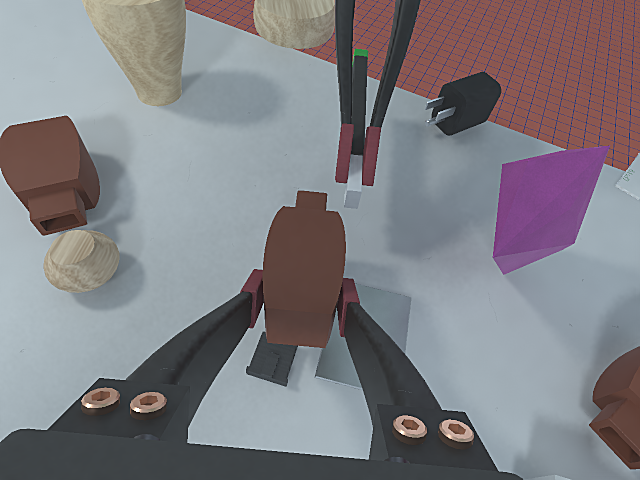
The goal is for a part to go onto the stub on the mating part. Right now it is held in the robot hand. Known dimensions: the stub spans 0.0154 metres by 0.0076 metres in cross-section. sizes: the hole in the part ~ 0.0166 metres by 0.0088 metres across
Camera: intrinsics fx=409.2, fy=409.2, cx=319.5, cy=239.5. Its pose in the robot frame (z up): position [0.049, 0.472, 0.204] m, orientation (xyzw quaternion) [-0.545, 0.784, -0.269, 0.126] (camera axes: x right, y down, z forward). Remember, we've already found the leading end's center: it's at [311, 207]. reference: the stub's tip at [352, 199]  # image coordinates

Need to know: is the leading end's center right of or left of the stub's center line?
left
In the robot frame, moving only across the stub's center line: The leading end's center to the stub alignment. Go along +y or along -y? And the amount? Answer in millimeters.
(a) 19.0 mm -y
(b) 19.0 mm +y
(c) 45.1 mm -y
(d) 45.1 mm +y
a
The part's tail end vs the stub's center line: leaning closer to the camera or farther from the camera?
closer
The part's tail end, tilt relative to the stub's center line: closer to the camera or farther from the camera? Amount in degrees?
9 deg closer
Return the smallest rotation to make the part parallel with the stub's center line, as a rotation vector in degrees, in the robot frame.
[-4, -8, 0]
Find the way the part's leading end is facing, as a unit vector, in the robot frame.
[0.89, -0.44, -0.09]
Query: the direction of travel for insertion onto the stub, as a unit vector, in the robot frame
[0.89, -0.45, 0.06]
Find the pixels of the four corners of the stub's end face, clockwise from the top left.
[347, 190], [361, 191], [357, 208], [343, 207]
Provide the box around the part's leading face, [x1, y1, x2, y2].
[296, 189, 327, 223]
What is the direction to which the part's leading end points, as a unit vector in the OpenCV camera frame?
[0.07, -0.77, 0.64]
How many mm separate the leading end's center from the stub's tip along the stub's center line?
7.8 mm
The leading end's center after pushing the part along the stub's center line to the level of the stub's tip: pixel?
[312, 195]
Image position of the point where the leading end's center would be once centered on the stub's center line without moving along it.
[351, 211]
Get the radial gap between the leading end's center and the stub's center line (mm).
21.3
